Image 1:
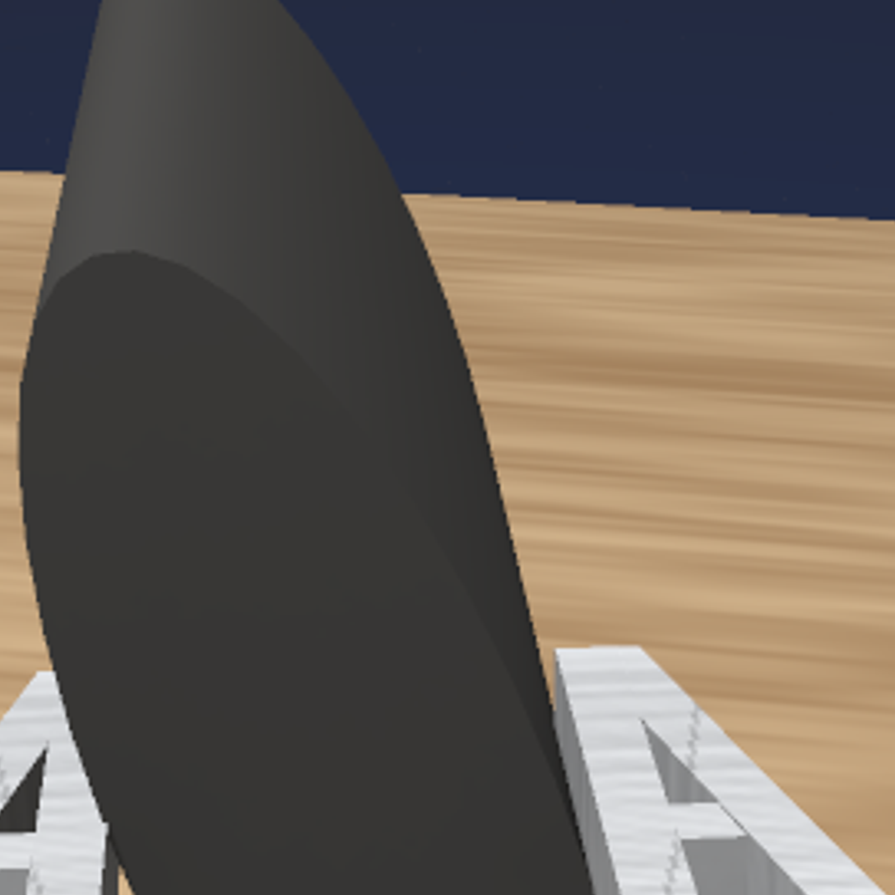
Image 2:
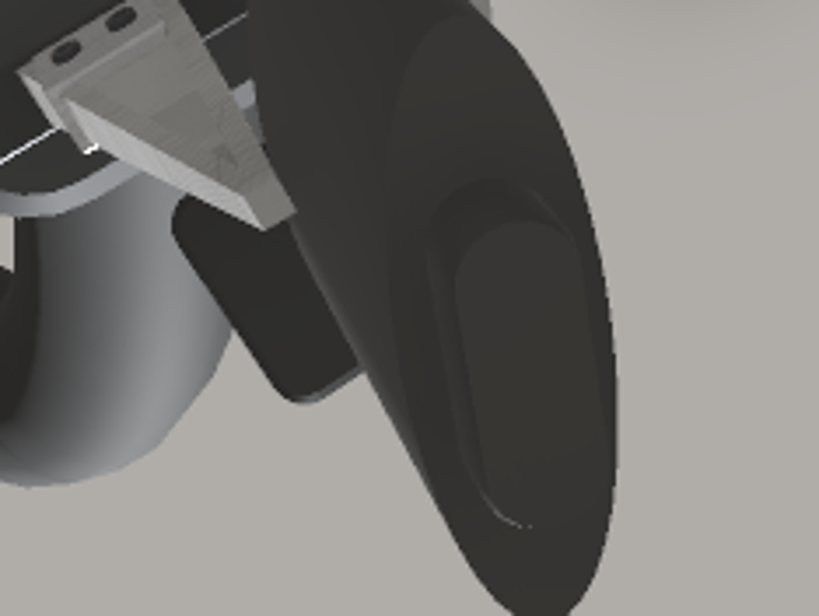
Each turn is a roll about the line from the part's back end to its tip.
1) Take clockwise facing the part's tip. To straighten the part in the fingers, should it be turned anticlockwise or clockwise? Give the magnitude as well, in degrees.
anticlockwise, 18.8 deg

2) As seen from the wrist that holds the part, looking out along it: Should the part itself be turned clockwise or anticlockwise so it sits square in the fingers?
clockwise

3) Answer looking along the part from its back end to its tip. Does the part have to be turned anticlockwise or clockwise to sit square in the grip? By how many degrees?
clockwise, 18.8 deg
